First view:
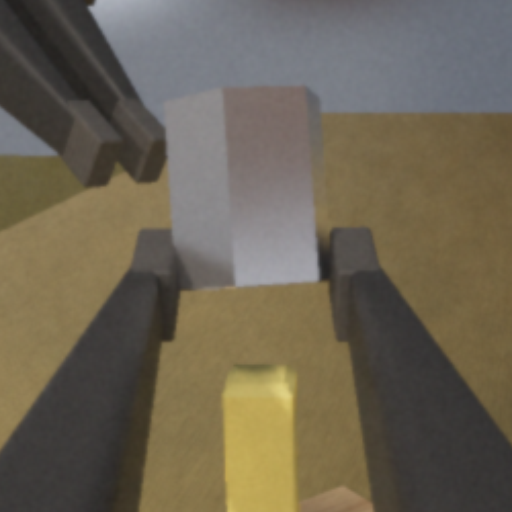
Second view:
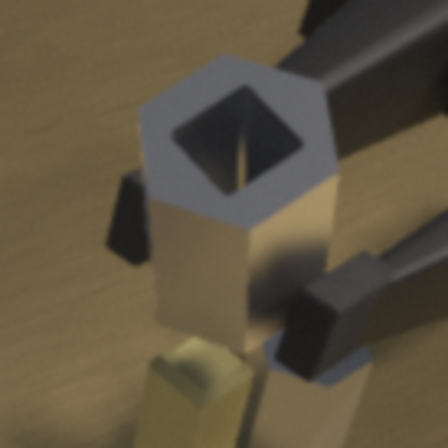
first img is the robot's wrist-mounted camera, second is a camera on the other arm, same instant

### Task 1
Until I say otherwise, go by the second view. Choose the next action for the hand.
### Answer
Swing the grasped hex adapter's rear end 6° right and 15° away from the camera, pivoting on its leading end. Twist it 7° counterclockwise, as seen from its rear end. Move the grasped hex adapter 1.5 mm left and 2.2 mm toward the camera. Then push it straight on.
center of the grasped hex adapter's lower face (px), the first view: (255, 285)
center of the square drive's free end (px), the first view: (259, 374)
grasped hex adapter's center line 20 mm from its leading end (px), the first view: (248, 171)
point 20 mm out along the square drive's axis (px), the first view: (256, 268)
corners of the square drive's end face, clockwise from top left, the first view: (234, 363), (290, 363), (287, 385), (227, 385)
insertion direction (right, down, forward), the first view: [0.05, 0.97, 0.25]
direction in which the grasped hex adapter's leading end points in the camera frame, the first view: [0.07, 1.00, -0.03]
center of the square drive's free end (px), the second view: (202, 360)
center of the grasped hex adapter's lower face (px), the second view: (232, 274)
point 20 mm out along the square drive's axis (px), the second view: (223, 270)
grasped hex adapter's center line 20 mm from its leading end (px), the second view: (234, 196)
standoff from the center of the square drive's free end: 17.6 mm
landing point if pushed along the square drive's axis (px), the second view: (214, 353)
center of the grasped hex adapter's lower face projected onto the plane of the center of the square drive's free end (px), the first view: (258, 379)

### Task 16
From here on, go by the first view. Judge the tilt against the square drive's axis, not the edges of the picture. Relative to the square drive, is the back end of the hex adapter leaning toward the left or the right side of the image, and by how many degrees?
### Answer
Toward the left side, 2 degrees

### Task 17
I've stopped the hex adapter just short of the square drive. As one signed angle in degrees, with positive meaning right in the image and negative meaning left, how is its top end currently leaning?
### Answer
-2°

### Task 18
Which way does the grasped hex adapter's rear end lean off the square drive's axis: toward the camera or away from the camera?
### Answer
away

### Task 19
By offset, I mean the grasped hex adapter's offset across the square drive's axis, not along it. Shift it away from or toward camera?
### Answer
Away

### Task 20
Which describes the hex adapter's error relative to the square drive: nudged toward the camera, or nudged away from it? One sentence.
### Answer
It's nudged toward the camera.
